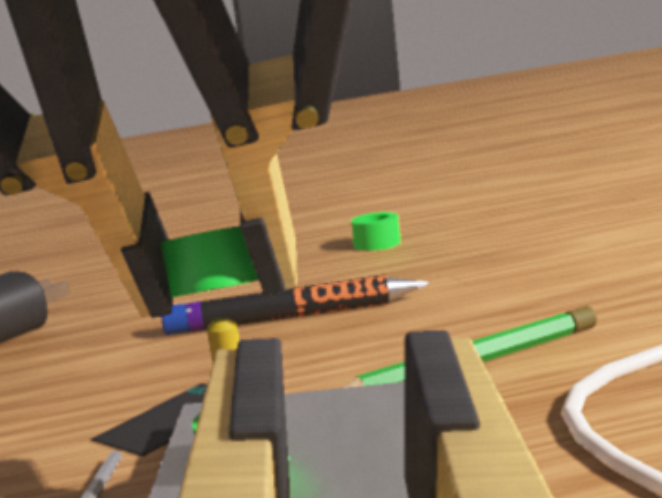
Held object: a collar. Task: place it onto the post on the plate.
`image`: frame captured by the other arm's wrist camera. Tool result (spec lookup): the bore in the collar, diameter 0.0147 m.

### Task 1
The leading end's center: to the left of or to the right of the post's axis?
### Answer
right
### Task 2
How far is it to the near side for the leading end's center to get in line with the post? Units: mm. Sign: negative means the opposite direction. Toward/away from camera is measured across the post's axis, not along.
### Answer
2.7
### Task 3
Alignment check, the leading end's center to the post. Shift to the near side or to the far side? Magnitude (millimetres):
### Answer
2.7 mm to the near side
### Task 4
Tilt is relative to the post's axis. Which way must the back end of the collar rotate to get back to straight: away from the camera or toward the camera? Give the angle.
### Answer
Toward the camera, 16°
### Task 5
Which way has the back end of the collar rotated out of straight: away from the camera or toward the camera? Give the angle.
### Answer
Away from the camera, 16°
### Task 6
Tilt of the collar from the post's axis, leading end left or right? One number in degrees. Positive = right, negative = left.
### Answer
2
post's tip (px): (220, 319)
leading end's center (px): (218, 288)
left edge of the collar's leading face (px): (171, 298)
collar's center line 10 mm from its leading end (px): (210, 249)
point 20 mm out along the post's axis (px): (207, 241)
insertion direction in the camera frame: [0.14, 0.93, 0.34]
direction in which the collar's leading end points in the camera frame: [0.19, 0.98, 0.07]
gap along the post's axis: 7.1 mm
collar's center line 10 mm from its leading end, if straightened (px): (211, 249)
